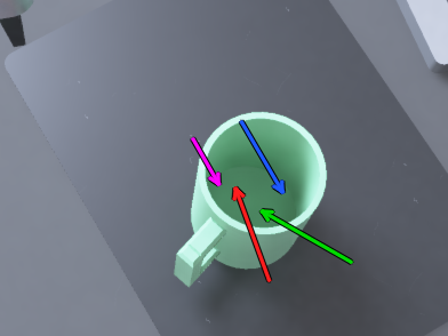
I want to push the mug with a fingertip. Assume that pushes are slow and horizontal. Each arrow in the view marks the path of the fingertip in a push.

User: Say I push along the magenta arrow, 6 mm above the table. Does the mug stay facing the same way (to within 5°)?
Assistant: Yes.
